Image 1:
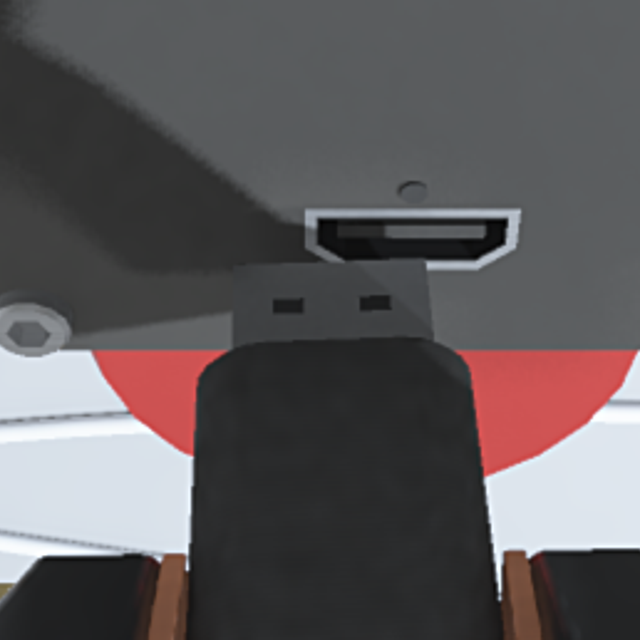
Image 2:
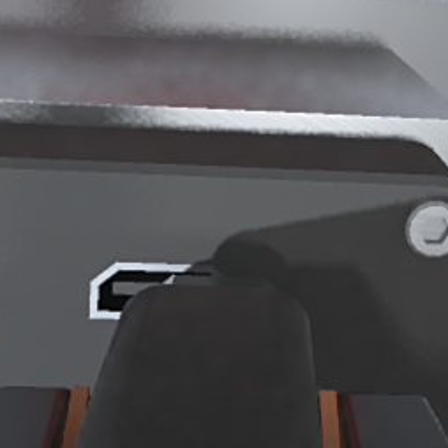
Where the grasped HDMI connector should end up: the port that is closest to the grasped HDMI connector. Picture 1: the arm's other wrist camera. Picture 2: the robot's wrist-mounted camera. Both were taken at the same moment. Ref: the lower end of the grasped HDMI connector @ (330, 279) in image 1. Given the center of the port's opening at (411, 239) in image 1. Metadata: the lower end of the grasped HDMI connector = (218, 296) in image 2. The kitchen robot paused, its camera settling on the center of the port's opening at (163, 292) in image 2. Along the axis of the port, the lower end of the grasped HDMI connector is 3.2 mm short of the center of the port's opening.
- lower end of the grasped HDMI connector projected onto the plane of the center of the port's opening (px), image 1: (330, 247)

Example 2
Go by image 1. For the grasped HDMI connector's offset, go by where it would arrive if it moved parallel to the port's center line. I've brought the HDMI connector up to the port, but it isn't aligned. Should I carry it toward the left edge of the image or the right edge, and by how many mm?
The right edge, 6.1 mm

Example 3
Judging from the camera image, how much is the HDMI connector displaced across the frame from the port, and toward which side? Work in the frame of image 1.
6.1 mm toward the left

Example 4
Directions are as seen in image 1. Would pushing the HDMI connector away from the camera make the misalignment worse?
Yes

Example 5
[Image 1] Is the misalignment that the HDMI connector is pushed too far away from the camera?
Yes
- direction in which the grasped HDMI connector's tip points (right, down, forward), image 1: [-0.06, -0.64, 0.76]
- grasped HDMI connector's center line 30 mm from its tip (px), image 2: (202, 432)
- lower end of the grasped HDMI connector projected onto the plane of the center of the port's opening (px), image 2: (218, 285)

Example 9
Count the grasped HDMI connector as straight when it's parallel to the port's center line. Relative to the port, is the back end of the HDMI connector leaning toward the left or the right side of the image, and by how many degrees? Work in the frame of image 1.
Toward the right side, 2 degrees
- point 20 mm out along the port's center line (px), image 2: (150, 370)

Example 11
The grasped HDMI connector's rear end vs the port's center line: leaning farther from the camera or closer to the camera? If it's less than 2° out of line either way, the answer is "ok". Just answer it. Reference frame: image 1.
ok

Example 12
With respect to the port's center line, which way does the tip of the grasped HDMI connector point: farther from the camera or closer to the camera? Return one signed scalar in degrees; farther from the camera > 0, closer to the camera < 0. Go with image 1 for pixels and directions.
0
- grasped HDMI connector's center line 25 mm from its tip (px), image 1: (343, 591)
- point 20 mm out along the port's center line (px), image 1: (422, 467)
